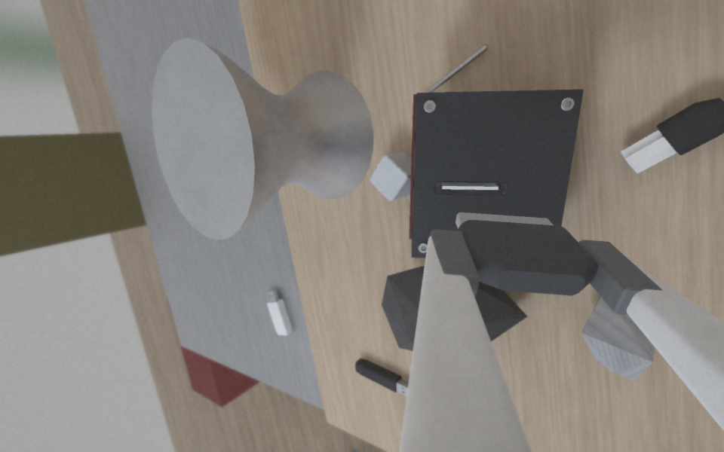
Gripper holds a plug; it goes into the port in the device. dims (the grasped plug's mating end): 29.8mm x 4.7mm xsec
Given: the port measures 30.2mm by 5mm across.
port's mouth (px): [470, 188]
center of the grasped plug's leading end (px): [501, 221]
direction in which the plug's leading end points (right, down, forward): [0.06, -0.47, 0.88]
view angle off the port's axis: 14.1 degrees

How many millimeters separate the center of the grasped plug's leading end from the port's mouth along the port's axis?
Can't tell exactly when looking along the axis: probably 37 to 54 mm. A side view would help.
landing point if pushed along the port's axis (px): [479, 195]
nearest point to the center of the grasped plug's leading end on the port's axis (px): [489, 211]

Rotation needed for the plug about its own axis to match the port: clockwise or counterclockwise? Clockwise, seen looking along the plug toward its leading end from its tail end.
counterclockwise

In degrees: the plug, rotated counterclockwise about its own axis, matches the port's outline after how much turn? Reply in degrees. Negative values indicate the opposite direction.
4.4

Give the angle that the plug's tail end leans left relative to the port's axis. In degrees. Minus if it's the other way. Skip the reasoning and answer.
-4.1

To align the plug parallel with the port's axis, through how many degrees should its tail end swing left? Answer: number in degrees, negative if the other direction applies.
4.1

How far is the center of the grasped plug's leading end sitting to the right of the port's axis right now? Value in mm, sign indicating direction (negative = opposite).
4.1

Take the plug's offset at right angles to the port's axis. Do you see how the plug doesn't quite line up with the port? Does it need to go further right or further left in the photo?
It needs to go further left.

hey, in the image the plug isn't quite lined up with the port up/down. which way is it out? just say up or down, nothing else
down

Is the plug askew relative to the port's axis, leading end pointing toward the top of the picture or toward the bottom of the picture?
up
